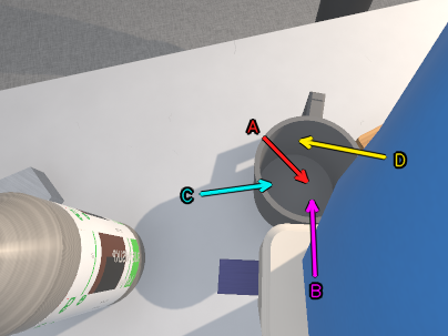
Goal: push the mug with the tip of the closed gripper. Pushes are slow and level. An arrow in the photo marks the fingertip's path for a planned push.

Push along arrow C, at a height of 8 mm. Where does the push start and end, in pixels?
From [201, 193] to [269, 184]

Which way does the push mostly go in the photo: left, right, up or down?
right

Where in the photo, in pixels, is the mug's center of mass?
[301, 174]

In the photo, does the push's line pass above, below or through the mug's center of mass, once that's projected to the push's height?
Through it

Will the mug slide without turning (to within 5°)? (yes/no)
yes
